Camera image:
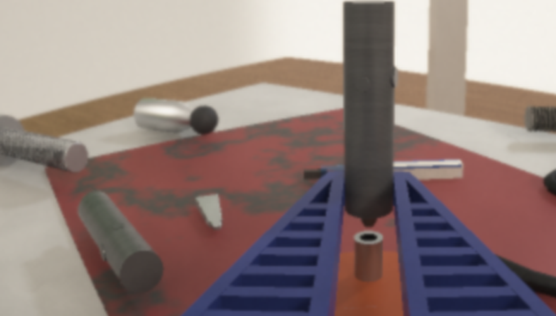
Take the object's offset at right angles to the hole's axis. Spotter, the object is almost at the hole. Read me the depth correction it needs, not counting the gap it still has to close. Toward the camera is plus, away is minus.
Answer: -2.1 mm
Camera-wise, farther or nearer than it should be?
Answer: Nearer
